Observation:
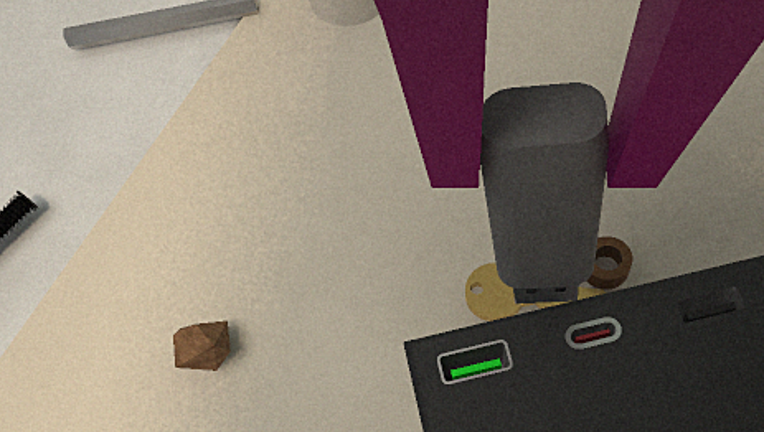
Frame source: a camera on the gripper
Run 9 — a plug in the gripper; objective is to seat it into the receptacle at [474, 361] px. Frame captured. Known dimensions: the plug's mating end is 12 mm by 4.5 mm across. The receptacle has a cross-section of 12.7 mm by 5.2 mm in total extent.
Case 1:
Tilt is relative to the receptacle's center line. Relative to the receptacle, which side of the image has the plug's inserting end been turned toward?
Right

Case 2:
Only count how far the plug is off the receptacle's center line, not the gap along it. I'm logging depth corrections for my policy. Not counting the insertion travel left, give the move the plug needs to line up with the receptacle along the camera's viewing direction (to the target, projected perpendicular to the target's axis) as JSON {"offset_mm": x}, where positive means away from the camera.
{"offset_mm": -13.9}

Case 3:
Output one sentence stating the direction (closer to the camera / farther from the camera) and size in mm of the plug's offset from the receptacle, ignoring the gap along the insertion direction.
The plug is 13.9 mm farther from the camera.

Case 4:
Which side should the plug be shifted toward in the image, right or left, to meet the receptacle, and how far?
Left, 13.2 mm

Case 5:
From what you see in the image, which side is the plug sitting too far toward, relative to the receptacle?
The right

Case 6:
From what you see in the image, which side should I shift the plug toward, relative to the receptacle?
The left

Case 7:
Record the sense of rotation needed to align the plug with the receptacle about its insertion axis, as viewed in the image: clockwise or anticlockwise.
anticlockwise

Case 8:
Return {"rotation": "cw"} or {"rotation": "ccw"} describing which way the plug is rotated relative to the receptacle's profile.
{"rotation": "cw"}
